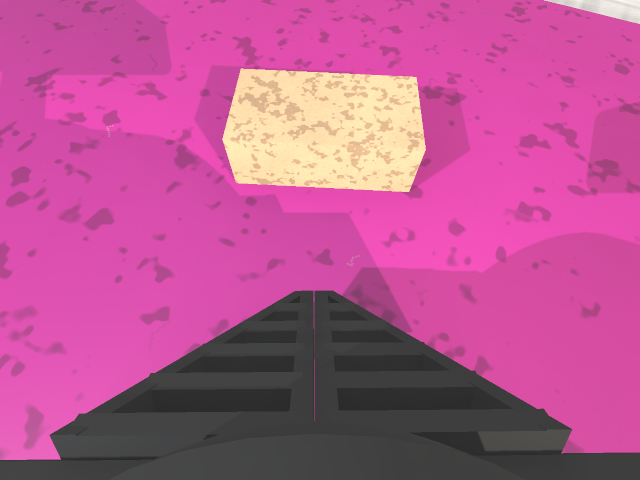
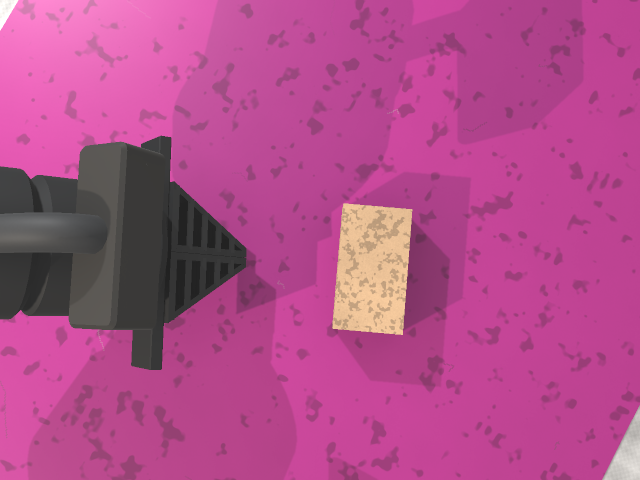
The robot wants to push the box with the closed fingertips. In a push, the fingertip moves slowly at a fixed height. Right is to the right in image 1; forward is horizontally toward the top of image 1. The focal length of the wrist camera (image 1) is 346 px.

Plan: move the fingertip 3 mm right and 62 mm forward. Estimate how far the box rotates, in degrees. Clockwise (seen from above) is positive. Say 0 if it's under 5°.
0

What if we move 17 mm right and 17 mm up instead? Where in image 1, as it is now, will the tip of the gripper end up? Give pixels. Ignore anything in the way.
(393, 290)

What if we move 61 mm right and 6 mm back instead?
(561, 340)

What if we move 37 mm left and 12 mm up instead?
(148, 297)

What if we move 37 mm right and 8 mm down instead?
(448, 323)

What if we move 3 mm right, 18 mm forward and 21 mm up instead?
(329, 208)
